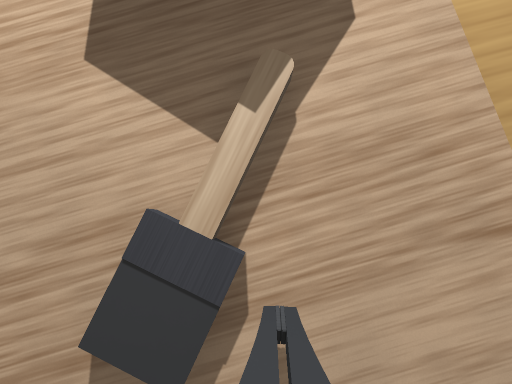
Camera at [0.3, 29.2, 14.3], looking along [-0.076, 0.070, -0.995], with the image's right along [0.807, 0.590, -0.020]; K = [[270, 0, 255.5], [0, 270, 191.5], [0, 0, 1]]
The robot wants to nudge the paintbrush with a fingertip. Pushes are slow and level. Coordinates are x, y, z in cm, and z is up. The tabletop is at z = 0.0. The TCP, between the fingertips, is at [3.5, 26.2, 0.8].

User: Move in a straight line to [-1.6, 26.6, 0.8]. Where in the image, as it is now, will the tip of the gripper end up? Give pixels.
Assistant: [199, 240]

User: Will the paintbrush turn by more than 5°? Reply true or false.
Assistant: false

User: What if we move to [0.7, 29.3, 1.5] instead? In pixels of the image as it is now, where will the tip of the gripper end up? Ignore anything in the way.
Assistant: [269, 223]
